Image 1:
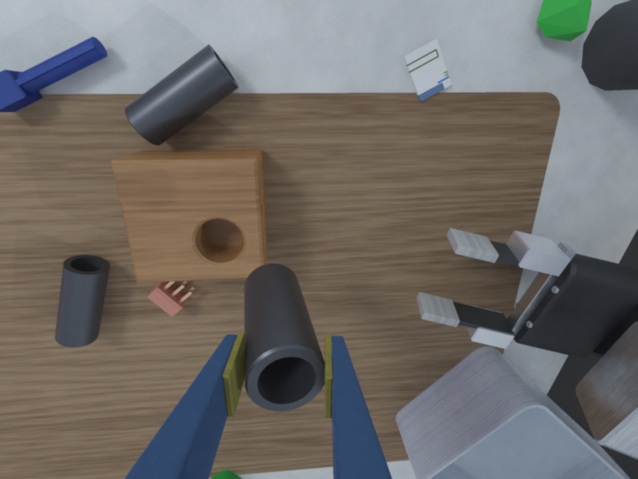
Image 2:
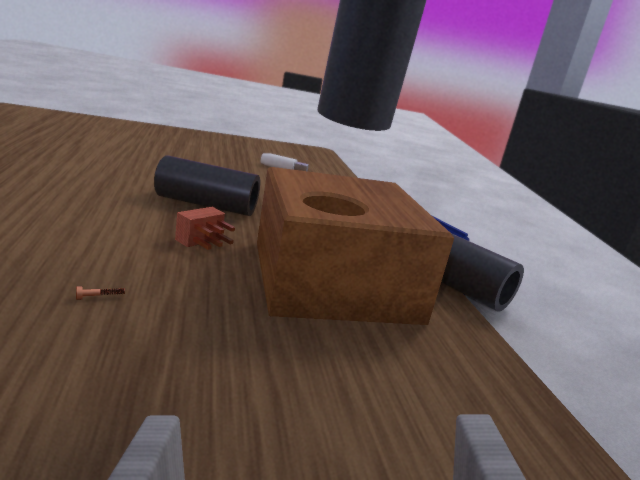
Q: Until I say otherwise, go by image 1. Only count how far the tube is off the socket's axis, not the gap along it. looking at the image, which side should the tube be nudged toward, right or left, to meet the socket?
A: left

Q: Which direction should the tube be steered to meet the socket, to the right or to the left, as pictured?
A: It should be steered to the left.

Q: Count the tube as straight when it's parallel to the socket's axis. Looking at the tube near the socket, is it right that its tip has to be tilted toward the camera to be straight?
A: Yes

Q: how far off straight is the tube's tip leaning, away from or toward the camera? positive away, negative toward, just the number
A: +2.8°

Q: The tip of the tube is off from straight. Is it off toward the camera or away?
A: away

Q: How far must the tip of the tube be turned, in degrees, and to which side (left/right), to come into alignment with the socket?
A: 6.6 degrees, right

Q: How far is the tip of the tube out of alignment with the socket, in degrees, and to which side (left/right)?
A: 6.6 degrees, left
